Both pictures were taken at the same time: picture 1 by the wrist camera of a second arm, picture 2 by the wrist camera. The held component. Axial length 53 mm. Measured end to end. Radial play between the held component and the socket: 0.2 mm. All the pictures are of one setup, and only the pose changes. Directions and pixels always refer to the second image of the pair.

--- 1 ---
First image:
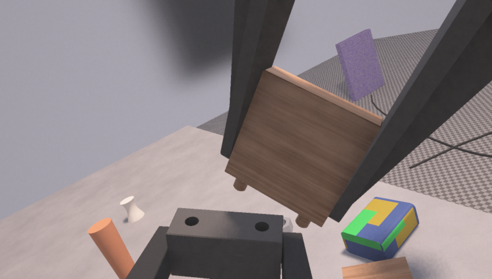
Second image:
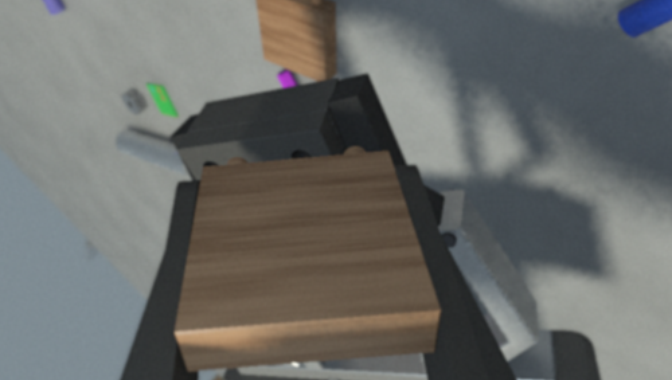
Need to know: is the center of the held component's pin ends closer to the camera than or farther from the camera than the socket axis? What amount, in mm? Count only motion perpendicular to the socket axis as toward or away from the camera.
Closer, 15.6 mm
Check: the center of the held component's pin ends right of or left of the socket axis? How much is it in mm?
Right, 9.6 mm
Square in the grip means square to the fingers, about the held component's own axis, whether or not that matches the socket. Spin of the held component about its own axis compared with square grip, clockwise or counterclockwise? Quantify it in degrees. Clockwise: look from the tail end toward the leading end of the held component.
Counterclockwise, 1°
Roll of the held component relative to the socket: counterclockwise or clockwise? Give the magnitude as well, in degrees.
Clockwise, 18°

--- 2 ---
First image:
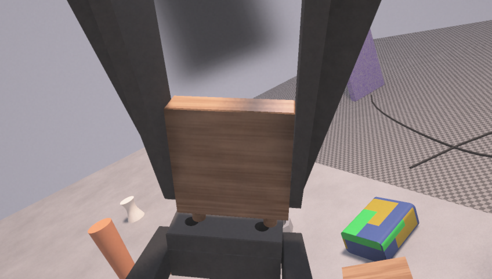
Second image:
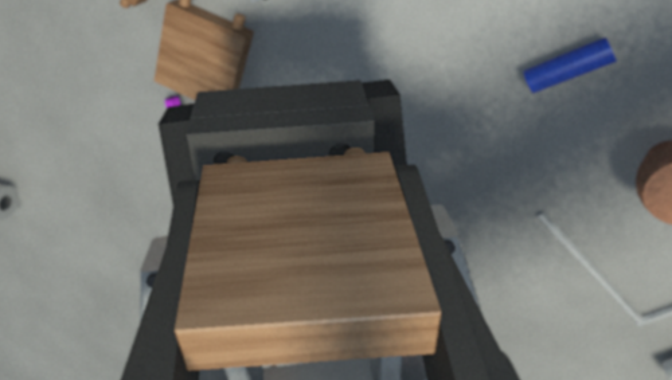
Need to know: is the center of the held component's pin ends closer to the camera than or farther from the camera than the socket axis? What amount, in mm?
Closer, 0.2 mm
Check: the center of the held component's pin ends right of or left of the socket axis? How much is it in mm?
Right, 3.4 mm
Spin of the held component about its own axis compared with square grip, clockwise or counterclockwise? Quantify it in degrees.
0°
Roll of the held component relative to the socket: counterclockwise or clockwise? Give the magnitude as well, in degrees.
0°

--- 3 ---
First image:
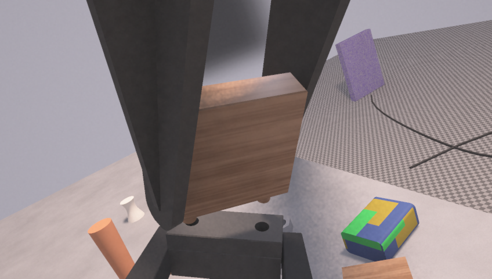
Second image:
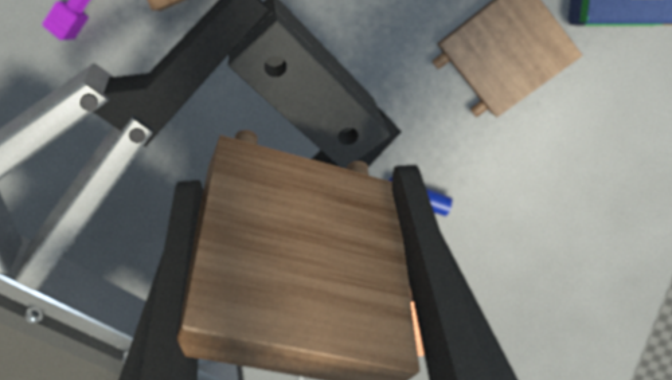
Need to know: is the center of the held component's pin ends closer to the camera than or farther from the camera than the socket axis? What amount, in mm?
Farther, 5.5 mm
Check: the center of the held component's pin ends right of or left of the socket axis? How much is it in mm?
Left, 5.1 mm
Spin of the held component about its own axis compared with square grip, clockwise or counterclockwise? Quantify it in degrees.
Clockwise, 23°
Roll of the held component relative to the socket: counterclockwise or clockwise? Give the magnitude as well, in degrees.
Counterclockwise, 28°

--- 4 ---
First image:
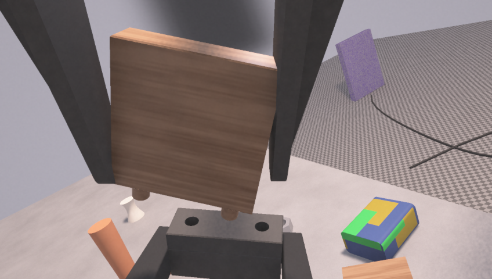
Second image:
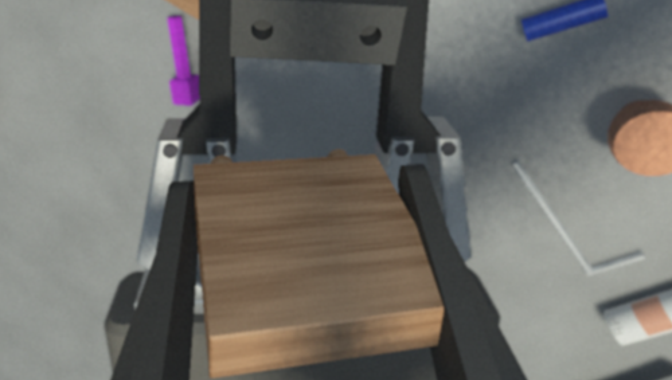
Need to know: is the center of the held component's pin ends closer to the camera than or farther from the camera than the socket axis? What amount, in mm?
Farther, 21.8 mm
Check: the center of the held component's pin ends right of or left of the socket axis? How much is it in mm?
Left, 12.8 mm
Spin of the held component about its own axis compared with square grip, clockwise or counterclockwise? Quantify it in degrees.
Clockwise, 9°
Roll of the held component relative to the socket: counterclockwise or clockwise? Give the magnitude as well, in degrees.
Clockwise, 1°

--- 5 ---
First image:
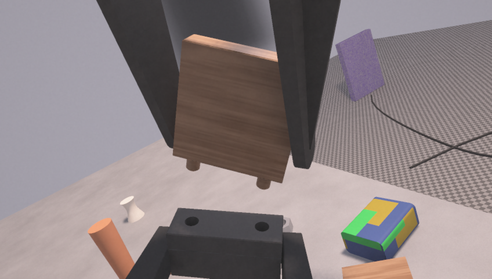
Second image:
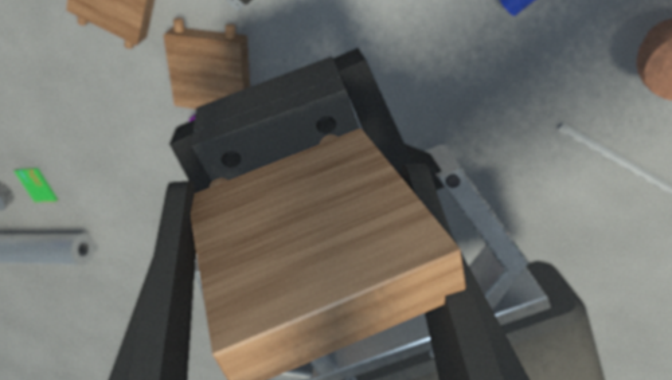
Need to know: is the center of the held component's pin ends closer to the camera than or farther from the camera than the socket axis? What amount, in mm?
Closer, 6.0 mm
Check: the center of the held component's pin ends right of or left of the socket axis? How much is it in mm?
Left, 1.7 mm
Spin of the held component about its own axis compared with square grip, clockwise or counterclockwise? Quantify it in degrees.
Counterclockwise, 12°
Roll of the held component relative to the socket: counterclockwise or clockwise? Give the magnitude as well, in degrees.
Clockwise, 5°

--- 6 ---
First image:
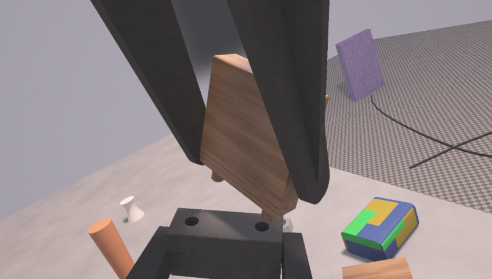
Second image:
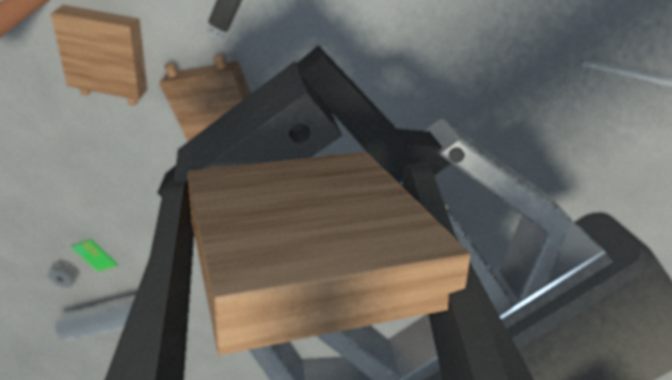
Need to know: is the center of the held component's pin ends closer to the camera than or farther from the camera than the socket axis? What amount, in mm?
Closer, 5.2 mm
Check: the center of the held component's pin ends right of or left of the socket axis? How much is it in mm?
Right, 3.9 mm
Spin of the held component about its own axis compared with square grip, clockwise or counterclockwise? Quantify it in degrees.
Clockwise, 5°
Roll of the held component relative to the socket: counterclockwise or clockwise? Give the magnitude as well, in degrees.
Clockwise, 39°
